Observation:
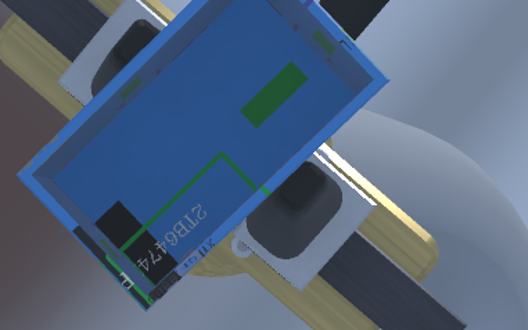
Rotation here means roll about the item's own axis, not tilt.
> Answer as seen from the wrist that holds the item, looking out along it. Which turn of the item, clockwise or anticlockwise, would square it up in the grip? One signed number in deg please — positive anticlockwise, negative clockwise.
-6
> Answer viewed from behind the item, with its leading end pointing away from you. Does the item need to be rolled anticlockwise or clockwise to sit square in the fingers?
Clockwise
